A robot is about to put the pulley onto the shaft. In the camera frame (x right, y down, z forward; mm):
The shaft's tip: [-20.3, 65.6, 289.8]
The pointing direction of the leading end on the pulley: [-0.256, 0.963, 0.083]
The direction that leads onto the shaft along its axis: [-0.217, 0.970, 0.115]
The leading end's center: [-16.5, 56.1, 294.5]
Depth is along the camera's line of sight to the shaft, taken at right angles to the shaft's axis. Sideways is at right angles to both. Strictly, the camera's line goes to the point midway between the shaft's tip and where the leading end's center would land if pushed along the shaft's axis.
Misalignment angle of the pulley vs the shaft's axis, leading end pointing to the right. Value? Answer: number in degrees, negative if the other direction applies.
-2
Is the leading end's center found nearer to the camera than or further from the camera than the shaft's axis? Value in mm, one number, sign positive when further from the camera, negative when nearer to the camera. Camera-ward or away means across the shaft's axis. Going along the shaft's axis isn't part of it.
+5.7
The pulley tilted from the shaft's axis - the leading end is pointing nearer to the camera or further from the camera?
Nearer
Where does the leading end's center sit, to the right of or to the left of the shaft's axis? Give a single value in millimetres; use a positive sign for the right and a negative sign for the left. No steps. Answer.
+1.7
